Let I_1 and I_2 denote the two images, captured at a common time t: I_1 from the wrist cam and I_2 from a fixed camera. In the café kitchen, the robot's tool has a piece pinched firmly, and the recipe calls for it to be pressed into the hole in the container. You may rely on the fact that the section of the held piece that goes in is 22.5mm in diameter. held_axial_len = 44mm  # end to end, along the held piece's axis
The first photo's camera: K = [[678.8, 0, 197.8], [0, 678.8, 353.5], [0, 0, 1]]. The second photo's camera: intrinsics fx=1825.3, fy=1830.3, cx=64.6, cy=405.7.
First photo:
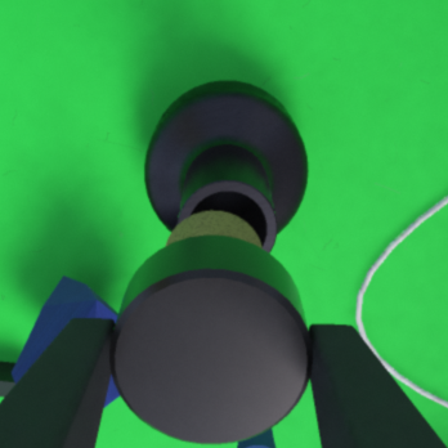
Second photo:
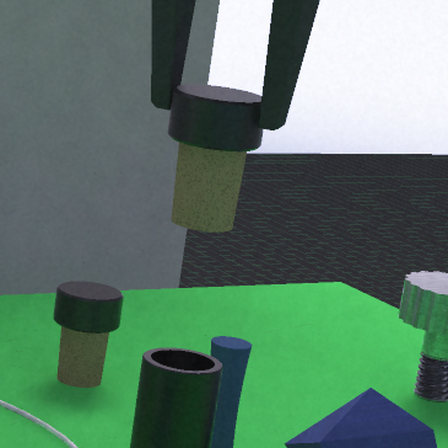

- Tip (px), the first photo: (213, 259)
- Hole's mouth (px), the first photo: (227, 230)
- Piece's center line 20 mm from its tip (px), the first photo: (212, 299)
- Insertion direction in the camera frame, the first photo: [0.03, -0.49, 0.87]
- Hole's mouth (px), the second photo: (182, 360)
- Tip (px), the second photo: (201, 223)
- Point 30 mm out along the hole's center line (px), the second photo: (194, 278)
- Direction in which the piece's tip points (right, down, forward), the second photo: [-0.12, 0.94, 0.33]
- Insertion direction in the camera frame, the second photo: [-0.12, 0.94, 0.33]
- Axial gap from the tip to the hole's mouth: 52.3 mm
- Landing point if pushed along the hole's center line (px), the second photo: (180, 370)
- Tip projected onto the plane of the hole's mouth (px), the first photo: (215, 189)
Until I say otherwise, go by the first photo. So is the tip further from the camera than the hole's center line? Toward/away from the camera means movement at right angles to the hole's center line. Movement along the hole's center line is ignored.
No
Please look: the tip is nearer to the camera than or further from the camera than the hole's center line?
Nearer
